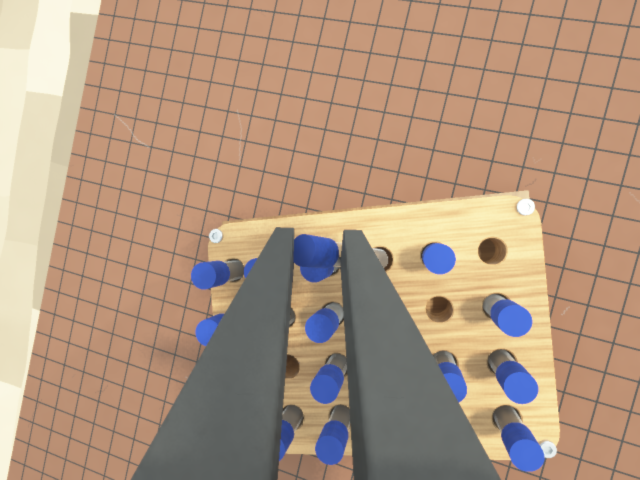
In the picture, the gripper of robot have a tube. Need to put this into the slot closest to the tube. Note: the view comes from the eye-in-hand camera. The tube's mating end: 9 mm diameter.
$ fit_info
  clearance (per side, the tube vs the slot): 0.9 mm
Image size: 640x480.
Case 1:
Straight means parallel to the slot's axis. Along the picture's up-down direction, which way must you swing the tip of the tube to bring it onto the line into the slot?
Upward
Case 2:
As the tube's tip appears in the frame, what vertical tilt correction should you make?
Tip tilted up
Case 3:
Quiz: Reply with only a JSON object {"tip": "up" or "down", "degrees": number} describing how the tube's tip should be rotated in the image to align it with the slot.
{"tip": "up", "degrees": 6.1}
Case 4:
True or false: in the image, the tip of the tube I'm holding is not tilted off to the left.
True
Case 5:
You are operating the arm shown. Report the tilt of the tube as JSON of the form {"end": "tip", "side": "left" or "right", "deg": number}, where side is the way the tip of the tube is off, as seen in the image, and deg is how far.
{"end": "tip", "side": "right", "deg": 26.5}
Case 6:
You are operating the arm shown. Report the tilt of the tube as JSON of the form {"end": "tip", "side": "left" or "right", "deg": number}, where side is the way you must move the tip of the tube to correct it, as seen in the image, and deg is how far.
{"end": "tip", "side": "left", "deg": 26.5}
